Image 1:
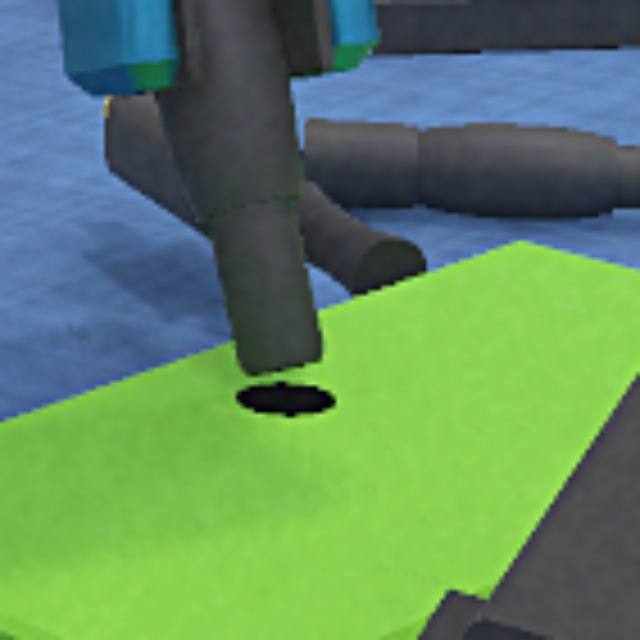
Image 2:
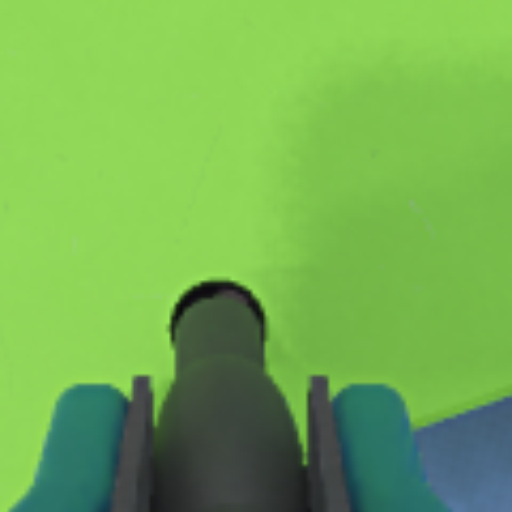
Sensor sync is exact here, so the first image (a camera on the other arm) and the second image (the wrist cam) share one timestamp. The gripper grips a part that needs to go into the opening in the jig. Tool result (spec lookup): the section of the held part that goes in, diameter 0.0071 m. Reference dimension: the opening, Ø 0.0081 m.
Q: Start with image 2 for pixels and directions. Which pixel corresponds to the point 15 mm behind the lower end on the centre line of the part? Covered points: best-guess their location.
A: [223, 418]

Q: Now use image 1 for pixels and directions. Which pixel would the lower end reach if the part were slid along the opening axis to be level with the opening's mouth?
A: [283, 397]

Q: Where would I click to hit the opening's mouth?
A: [285, 399]

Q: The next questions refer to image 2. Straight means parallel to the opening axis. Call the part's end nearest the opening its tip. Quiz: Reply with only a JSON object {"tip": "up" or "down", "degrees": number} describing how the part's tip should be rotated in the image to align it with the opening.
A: {"tip": "down", "degrees": 26.3}

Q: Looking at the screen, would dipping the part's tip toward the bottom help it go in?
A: Yes

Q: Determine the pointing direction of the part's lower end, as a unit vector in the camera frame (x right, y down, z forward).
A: [-0.04, -0.27, 0.96]

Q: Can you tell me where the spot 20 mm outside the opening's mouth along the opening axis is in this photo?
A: [221, 319]

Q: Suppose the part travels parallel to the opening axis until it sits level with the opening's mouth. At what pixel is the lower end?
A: [217, 333]

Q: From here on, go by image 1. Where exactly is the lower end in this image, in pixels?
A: [284, 368]

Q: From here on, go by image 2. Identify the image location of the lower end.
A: [218, 332]

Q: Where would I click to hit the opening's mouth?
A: [218, 328]

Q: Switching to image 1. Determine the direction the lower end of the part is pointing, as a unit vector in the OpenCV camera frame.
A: [0.22, 0.97, -0.08]

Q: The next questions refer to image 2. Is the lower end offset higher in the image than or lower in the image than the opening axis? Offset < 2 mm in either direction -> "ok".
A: ok

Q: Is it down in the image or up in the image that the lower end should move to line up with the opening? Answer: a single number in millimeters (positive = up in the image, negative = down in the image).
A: 0.4

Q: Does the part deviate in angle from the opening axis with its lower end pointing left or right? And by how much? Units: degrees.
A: 1.2° left

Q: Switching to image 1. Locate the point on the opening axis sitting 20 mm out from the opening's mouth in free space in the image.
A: [294, 157]

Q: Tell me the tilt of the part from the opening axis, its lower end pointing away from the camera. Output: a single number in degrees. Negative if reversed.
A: -22.1

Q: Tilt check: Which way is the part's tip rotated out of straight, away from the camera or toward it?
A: The tip is rotated 22.1° toward the camera.
